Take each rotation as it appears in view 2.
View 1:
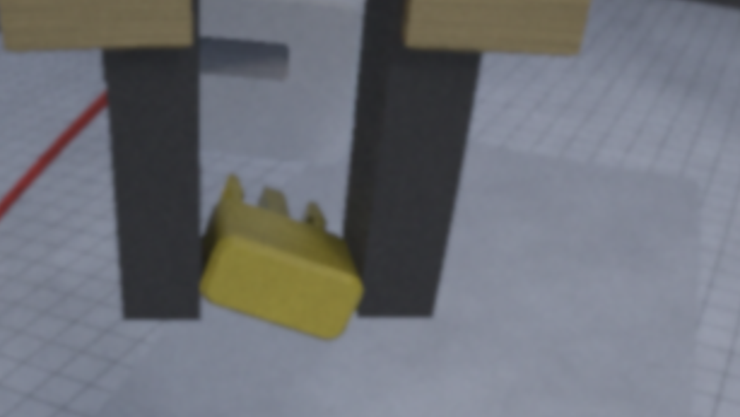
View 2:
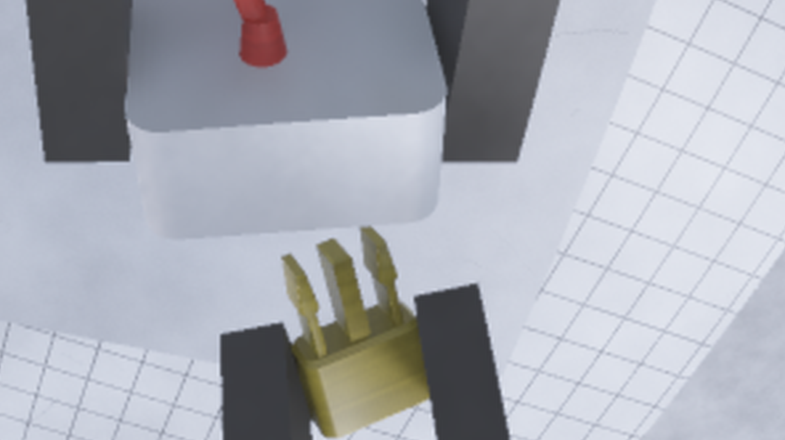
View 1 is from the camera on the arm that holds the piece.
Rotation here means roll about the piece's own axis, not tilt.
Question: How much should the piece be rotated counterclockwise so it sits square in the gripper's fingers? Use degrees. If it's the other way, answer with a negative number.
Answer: -20
